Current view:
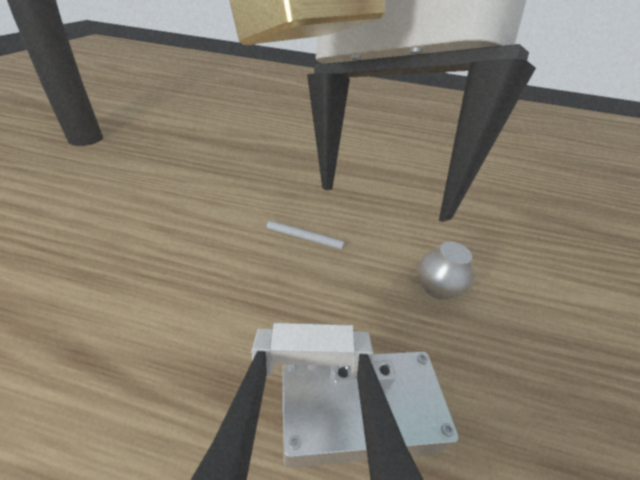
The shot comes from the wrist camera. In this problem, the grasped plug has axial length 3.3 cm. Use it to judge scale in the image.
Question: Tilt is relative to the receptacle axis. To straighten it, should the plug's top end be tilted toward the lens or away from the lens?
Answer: Away from the lens, 4 degrees.
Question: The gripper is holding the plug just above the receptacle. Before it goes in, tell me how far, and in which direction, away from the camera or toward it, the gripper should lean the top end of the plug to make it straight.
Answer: 4 degrees, away from the camera
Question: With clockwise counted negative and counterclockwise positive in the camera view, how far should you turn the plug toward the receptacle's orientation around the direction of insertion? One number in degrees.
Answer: +6°
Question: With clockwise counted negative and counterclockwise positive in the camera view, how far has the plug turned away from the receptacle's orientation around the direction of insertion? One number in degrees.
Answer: -6°
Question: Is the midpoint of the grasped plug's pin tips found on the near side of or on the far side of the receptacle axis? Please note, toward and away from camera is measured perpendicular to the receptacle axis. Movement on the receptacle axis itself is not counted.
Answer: Near side
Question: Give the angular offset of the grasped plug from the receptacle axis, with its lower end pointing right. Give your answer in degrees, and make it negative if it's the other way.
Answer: 2
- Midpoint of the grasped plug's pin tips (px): (311, 366)
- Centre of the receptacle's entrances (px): (364, 370)
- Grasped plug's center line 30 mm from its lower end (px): (312, 339)
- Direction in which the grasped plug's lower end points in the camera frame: [-0.02, 0.69, 0.72]
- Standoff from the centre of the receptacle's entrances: 9.2 mm
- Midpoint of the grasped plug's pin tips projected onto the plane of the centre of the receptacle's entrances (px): (310, 374)
